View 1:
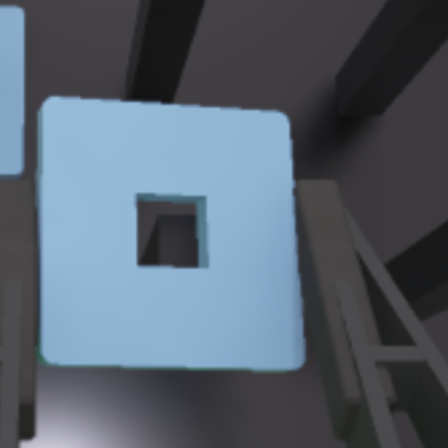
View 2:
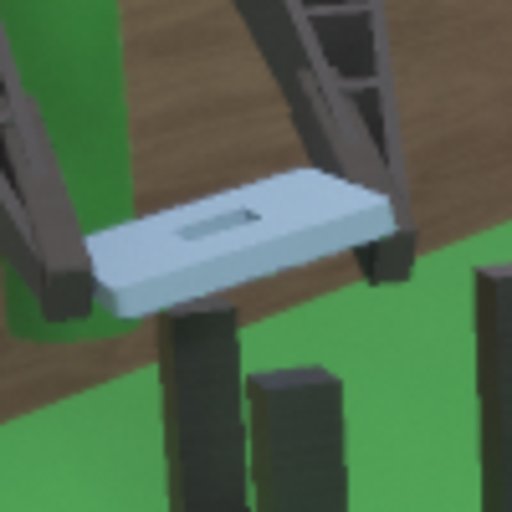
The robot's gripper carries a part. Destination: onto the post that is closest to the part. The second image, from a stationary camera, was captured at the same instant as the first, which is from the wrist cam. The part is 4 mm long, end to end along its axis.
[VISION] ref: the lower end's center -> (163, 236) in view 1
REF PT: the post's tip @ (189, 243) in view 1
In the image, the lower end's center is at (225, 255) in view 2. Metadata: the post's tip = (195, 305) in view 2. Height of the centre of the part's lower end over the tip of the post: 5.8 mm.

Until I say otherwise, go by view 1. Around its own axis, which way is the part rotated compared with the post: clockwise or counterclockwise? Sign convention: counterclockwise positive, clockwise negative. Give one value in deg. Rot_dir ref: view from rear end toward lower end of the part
0

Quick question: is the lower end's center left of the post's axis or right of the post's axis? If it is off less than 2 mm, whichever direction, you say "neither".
left

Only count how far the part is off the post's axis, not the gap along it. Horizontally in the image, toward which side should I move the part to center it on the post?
The right.

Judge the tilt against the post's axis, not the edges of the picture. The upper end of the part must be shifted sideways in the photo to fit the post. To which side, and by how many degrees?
Left, 12°

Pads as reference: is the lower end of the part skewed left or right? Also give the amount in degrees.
left, 12°
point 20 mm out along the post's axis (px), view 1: (208, 208)
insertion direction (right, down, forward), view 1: [0.00, 0.33, 0.94]
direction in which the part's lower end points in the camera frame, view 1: [-0.20, 0.30, 0.93]
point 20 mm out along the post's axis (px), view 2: (185, 144)
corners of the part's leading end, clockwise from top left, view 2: (62, 276), (314, 195), (401, 232), (122, 323)
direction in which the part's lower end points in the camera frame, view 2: [0.25, 0.93, 0.26]
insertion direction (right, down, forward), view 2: [0.05, 0.97, 0.23]
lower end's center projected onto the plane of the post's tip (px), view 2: (227, 301)
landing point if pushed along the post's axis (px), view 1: (159, 245)
